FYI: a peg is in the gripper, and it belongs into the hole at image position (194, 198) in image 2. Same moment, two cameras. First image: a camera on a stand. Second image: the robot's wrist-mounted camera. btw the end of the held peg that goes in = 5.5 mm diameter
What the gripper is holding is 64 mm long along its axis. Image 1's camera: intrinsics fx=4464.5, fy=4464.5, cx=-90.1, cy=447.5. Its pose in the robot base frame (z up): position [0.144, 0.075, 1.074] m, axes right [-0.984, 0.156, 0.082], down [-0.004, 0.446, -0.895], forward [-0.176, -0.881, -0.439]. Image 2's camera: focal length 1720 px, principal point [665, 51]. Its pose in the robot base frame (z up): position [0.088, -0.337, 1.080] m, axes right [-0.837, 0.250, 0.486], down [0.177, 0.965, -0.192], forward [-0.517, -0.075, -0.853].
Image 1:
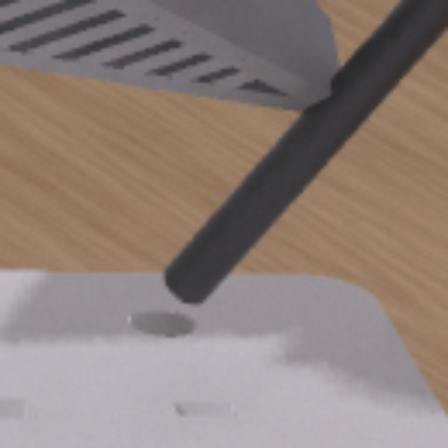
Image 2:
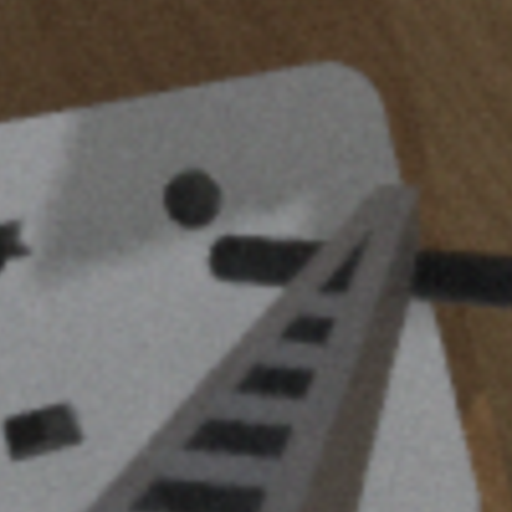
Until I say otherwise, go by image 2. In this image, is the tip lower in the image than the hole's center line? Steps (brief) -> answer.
Tip at [221, 257], hole at [194, 198]
Gap along the axis ≈ 7.3 mm
Pushed straight in, it lands at [205, 263]
Its miss has a component of 64.0 px toward the bottom of the picture
Scale that way ≈ 8.54 px/mm
Offset = 64.0 / 8.54 = 7.5 mm
Answer: Yes

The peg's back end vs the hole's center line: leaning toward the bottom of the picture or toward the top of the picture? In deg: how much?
Down, 19°

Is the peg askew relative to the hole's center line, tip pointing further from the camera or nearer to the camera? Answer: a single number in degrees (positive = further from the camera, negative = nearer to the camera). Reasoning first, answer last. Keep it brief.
Tip at [221, 257]
30 mm back along its center line: [431, 275]
If it were straight, that would be at [302, 230]
The difference has a component of 117.3 px further from the camera
At about 9.47 px/mm, that's 117.3 / 9.47 = 12.4 mm
Its back end leans asin(12.4 / 30) = 24° that way, so its tip points nearer to the camera
Answer: -24
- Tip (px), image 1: [180, 289]
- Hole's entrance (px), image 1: [162, 322]
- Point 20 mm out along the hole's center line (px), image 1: [183, 150]
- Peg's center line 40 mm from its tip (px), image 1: [415, 24]
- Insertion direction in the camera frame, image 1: [-0.08, 0.89, 0.44]
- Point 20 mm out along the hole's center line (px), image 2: [241, 176]
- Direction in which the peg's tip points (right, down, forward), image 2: [-0.86, 0.00, 0.51]
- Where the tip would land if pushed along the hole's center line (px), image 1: [172, 352]

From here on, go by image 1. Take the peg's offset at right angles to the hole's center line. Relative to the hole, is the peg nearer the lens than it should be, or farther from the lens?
Nearer

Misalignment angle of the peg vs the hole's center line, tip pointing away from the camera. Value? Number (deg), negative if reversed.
9

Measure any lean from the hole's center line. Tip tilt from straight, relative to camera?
9° away from the camera.
